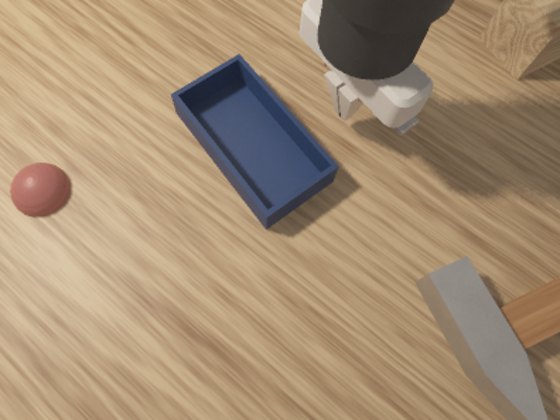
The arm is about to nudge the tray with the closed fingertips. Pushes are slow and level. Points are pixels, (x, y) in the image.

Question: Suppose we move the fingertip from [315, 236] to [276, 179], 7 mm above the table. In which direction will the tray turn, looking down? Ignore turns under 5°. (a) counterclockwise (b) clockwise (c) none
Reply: c
